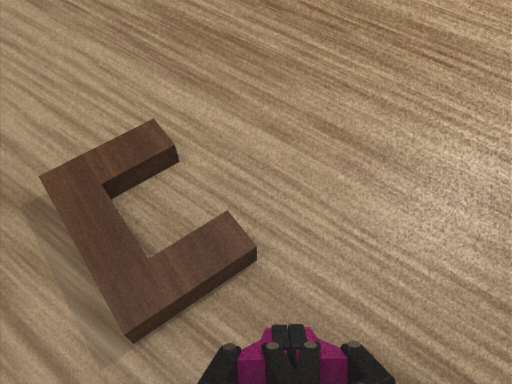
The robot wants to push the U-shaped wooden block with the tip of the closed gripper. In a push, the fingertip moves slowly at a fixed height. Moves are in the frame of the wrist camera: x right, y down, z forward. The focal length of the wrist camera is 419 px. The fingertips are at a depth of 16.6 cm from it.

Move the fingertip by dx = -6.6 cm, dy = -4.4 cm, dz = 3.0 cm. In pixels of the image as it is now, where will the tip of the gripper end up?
(142, 227)

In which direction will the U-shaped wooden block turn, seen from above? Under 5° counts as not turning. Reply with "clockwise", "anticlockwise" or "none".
none
